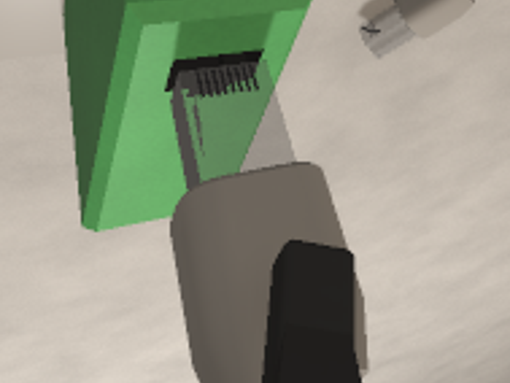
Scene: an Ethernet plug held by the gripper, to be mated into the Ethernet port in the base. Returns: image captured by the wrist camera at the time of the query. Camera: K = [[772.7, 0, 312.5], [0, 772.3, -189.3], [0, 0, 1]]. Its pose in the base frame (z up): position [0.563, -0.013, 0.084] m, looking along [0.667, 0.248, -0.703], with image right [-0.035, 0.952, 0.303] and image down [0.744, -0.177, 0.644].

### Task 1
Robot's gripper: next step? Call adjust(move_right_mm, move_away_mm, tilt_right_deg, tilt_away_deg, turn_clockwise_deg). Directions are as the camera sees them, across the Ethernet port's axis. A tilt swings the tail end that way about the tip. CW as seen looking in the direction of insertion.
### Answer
adjust(-0.2, 0.1, 0, 0, 0)
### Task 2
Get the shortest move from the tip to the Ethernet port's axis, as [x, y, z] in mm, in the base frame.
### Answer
[0.1, -0.2, 0.0]
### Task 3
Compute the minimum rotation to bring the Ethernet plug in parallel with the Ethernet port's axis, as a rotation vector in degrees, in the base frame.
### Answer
[0, 0, 0]
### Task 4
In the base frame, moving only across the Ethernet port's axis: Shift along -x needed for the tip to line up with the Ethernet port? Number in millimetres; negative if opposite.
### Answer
-0.1
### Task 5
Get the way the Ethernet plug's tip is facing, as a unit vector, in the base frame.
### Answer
[0.00, 0.00, -1.00]
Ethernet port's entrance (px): (214, 70)
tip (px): (218, 79)
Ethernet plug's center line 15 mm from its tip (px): (246, 194)
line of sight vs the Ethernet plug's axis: 61 deg
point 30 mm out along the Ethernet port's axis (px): (276, 325)
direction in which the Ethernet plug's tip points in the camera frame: [-0.30, -0.64, 0.70]
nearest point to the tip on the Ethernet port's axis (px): (216, 80)
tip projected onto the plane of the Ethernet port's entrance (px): (215, 69)
